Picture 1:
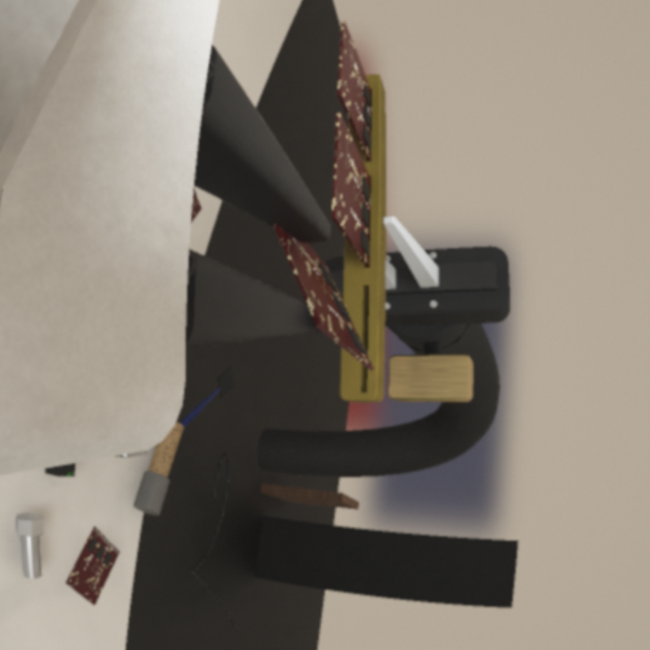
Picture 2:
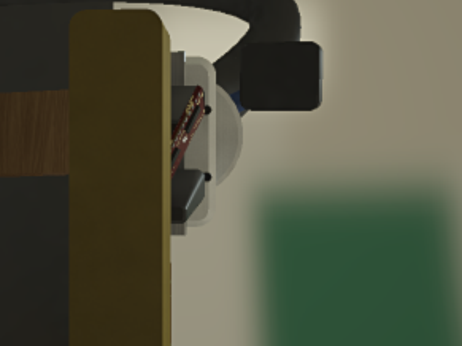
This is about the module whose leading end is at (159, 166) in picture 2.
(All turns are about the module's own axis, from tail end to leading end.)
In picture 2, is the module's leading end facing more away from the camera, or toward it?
Toward
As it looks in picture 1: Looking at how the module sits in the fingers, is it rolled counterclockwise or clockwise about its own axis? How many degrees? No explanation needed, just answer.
Counterclockwise, 27 degrees
